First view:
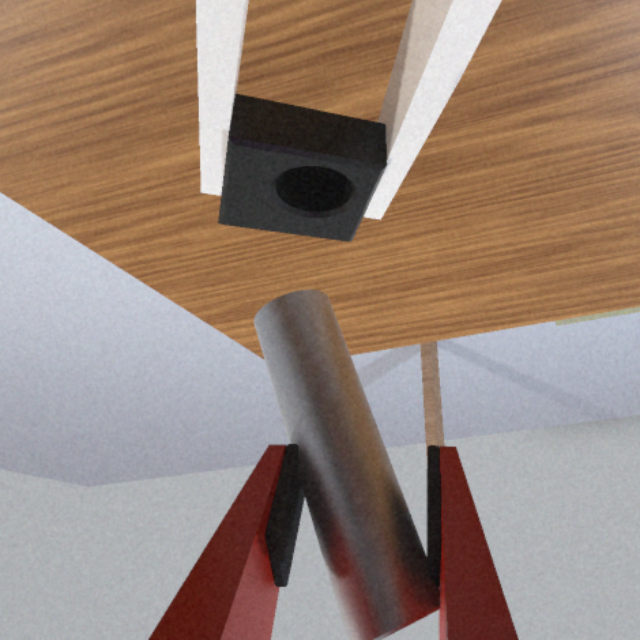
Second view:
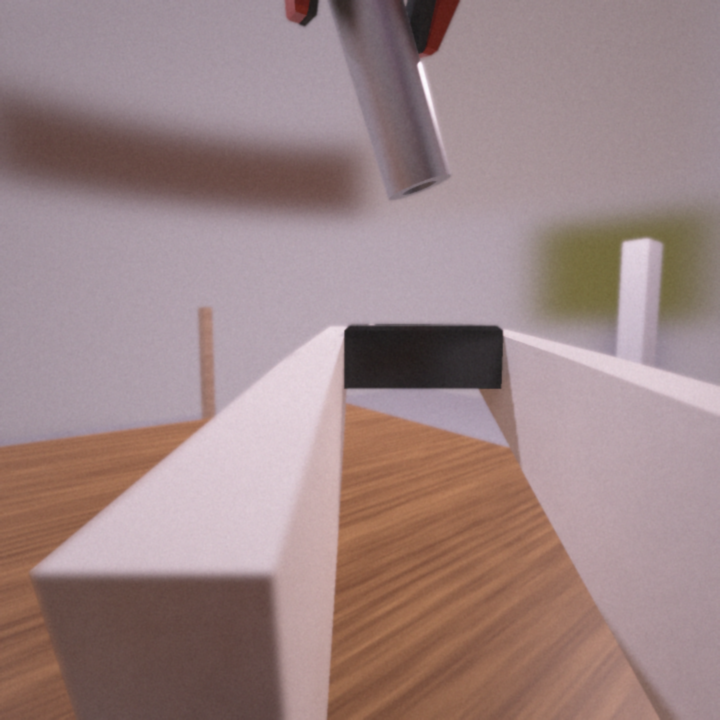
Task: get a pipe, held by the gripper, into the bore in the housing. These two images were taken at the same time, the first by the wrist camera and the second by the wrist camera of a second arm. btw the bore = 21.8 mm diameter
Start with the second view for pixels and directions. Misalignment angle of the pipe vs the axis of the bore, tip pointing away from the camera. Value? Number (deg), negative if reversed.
8
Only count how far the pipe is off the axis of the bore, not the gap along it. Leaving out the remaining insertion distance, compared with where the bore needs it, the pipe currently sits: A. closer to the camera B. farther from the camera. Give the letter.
A
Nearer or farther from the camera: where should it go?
farther
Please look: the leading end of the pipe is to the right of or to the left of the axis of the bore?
Right
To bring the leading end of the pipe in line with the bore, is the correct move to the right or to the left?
Left
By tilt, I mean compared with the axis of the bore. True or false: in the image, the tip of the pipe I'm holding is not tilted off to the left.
True
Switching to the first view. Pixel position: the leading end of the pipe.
(292, 311)
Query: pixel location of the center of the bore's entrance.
(314, 193)
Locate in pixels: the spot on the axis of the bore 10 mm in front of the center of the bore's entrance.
(312, 222)
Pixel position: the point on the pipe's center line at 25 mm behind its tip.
(324, 406)
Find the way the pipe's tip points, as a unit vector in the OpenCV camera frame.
[-0.39, -0.77, 0.50]
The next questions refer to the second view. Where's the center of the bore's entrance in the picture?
(402, 324)
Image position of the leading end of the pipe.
(419, 188)
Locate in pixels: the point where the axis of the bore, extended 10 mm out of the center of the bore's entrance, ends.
(402, 291)
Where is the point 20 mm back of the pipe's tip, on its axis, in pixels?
(398, 114)
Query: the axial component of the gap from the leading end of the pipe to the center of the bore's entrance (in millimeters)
38.9
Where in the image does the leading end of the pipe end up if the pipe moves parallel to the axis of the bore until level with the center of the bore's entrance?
(417, 324)
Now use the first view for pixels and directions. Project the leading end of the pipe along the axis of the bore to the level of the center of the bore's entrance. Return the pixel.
(300, 185)
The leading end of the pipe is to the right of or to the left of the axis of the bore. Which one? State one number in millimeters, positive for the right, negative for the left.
-3.8
